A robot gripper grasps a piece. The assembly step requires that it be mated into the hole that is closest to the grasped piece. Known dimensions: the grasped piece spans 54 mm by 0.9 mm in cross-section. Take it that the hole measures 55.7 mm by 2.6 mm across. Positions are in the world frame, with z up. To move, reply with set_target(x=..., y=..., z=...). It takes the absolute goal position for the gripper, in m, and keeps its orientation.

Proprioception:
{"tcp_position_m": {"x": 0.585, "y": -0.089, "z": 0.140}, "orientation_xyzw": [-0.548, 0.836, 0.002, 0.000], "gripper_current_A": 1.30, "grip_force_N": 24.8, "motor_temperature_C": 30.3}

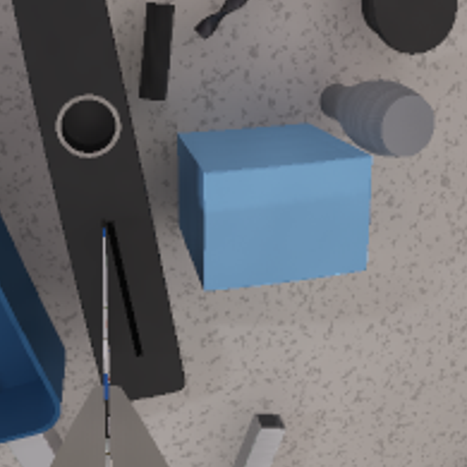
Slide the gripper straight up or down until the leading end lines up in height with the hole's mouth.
set_target(x=0.585, y=-0.089, z=0.140)
